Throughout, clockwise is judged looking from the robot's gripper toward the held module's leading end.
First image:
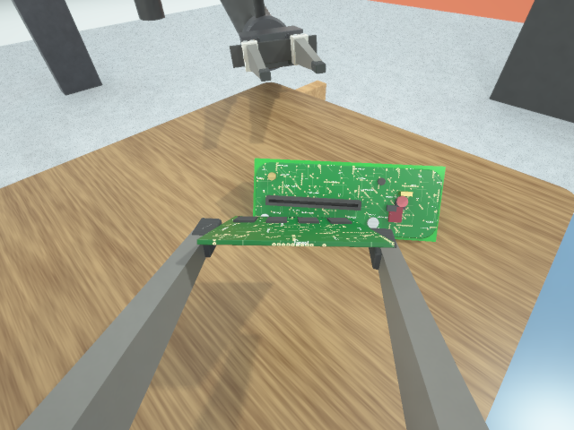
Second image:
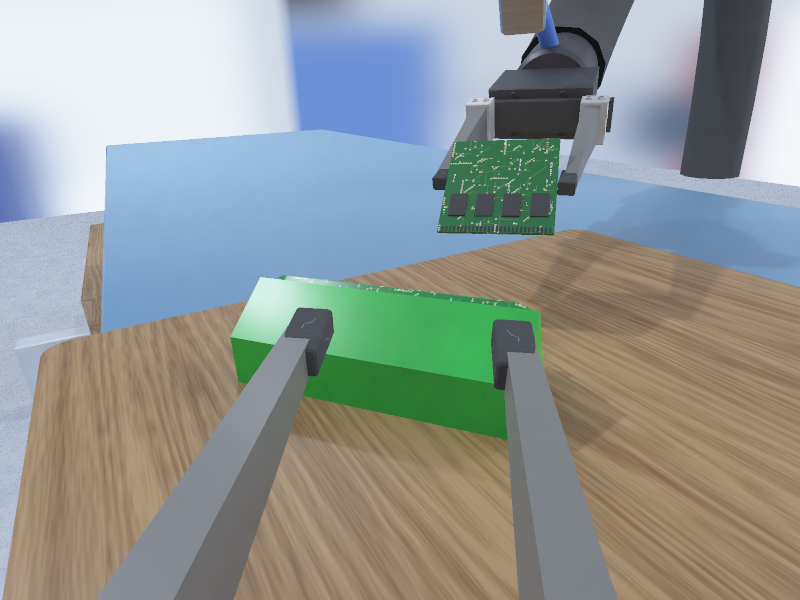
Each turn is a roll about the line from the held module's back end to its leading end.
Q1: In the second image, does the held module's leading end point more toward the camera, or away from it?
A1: toward

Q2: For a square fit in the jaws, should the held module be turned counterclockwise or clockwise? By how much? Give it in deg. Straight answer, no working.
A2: 2° clockwise
